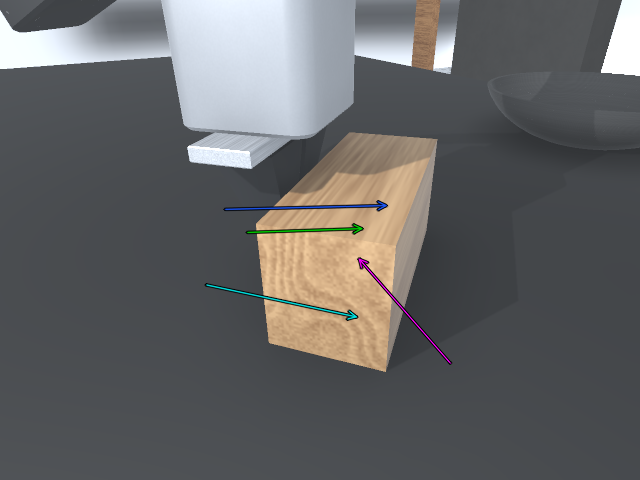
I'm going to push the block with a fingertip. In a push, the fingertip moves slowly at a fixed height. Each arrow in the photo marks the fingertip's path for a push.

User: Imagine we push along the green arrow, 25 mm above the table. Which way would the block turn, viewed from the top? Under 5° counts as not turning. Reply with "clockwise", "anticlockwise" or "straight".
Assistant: straight
